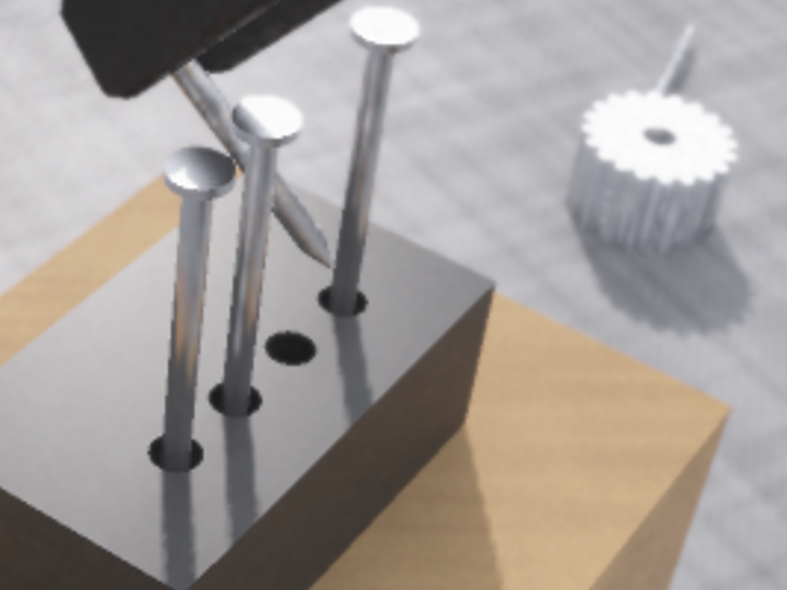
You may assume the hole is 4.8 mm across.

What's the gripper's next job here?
Swing the held object's tail end 32° to the right and 13° further from the camera, pivoting on its tip. Move the held object 3 mm to the left and 2 mm further from the camera. Then slide it straight in.
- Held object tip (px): (331, 268)
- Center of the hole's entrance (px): (290, 348)
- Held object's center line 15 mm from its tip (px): (249, 156)
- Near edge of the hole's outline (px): (287, 365)
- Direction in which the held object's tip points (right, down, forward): [0.47, 0.55, 0.69]
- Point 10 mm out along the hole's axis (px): (301, 262)
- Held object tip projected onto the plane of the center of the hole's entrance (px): (317, 363)
